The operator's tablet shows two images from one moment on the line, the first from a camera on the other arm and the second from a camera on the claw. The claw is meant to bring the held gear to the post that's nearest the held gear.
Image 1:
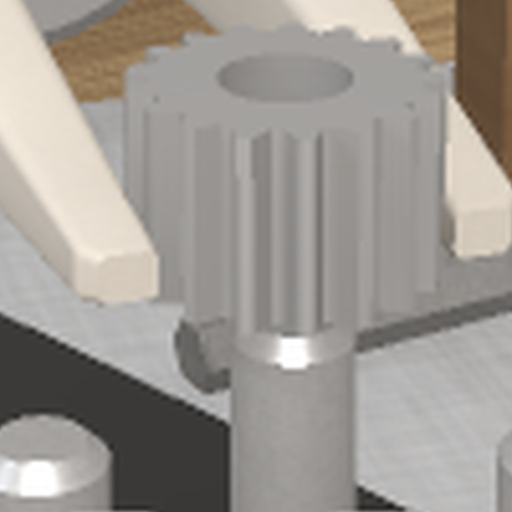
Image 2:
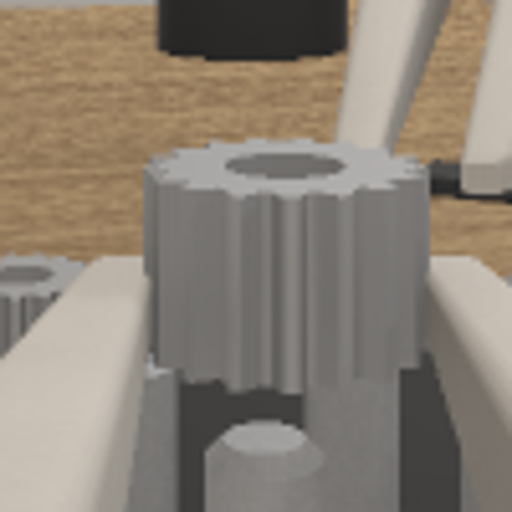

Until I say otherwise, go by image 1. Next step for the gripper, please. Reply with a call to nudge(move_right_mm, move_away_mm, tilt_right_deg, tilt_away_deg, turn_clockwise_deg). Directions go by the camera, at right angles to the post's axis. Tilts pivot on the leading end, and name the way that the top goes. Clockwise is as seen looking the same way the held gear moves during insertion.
nudge(0.7, 4.2, 0, 0, 0)
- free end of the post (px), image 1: [292, 317]
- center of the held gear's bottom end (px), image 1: [284, 264]
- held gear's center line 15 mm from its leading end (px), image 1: [285, 87]
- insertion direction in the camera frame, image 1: [0.01, 0.96, 0.28]
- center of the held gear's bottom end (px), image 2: [285, 344]
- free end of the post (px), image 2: [264, 437]
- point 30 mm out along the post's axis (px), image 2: [264, 88]
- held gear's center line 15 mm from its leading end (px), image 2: [285, 174]
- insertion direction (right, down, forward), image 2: [0.00, 1.00, 0.00]
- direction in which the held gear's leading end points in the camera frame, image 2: [0.00, 1.00, 0.00]
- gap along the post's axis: 7 mm
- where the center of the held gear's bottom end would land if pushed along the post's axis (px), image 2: [285, 421]
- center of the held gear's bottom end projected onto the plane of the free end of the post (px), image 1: [284, 341]
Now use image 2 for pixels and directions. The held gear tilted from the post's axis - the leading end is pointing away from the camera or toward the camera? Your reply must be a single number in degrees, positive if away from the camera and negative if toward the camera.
0
